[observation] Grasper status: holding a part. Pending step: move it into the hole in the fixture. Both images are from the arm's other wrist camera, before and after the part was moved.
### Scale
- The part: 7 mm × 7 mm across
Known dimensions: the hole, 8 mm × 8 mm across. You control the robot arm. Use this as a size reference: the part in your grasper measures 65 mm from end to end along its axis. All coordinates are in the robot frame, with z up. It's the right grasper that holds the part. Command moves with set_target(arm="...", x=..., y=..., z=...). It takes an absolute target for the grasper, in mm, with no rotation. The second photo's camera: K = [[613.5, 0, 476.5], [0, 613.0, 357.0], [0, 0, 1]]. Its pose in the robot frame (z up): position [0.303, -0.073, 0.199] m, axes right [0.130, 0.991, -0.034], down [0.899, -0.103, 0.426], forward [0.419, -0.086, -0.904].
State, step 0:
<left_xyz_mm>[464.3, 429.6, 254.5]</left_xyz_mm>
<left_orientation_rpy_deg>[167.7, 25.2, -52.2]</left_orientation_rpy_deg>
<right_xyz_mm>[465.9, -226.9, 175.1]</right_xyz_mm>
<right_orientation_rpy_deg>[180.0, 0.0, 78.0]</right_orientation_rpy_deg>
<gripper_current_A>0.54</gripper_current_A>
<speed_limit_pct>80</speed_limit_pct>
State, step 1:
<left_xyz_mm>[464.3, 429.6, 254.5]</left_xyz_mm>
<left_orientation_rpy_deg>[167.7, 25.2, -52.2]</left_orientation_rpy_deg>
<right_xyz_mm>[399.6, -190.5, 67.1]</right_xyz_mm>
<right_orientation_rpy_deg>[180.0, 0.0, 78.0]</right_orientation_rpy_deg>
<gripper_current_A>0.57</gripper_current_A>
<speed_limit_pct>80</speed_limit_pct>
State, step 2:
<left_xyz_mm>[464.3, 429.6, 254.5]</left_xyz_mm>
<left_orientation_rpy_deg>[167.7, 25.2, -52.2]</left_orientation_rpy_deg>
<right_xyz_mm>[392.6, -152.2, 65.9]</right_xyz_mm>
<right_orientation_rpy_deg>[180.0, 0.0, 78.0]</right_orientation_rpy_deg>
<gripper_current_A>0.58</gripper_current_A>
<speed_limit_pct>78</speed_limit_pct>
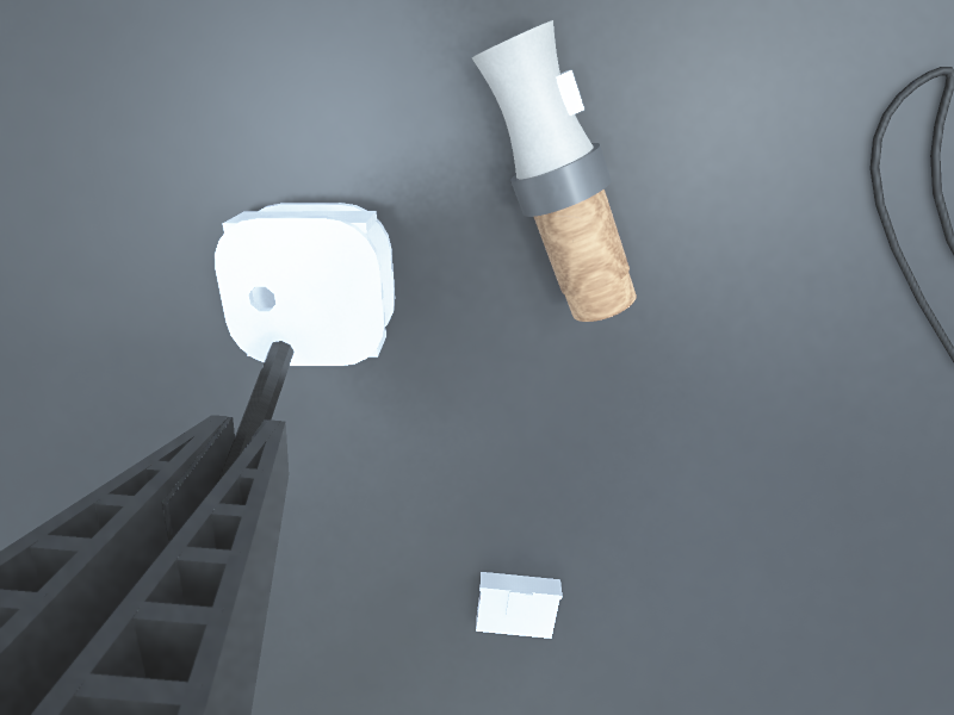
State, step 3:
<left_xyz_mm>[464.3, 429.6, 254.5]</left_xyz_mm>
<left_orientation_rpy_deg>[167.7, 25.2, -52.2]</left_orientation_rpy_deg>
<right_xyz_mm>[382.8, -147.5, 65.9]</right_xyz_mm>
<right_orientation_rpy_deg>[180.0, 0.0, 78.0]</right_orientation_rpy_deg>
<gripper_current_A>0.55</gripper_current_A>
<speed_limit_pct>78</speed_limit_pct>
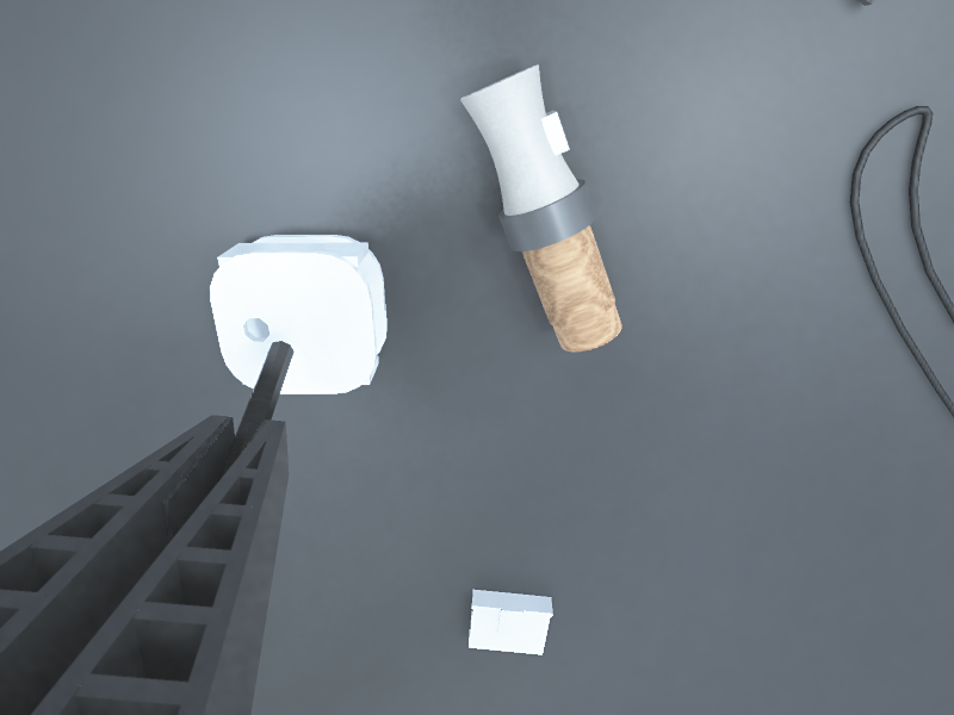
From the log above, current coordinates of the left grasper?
[464.3, 429.6, 254.5]
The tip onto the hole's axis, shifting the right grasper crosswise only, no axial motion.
set_target(arm="right", x=378.2, y=-157.1, z=65.9)
